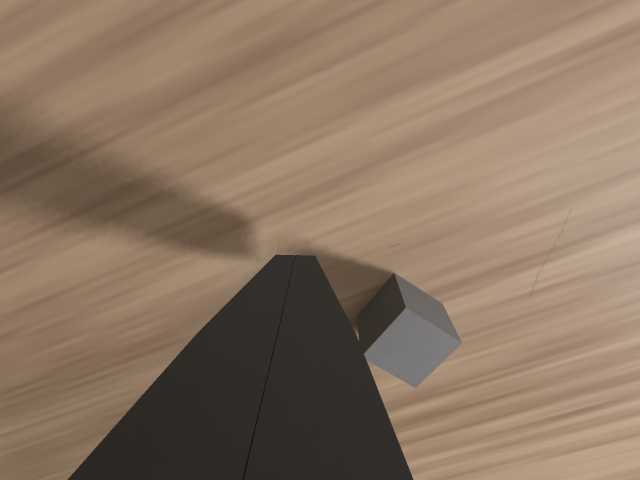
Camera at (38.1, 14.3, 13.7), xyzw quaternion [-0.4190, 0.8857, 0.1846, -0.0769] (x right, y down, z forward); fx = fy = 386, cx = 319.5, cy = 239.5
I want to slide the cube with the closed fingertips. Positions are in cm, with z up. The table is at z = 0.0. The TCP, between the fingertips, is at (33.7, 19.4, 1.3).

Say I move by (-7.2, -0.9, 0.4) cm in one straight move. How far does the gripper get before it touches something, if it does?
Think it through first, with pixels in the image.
Path of the gripper's tip: (295, 273) to (429, 389)
Height above the table: 1.3 cm to 1.7 cm
After 2.4 cm, a finger hits the cube at (366, 352).
Answer: About 2.4 cm

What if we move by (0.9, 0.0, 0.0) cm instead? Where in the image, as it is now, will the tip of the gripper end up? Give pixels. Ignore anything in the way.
(279, 256)

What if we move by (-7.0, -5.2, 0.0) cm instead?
(520, 325)
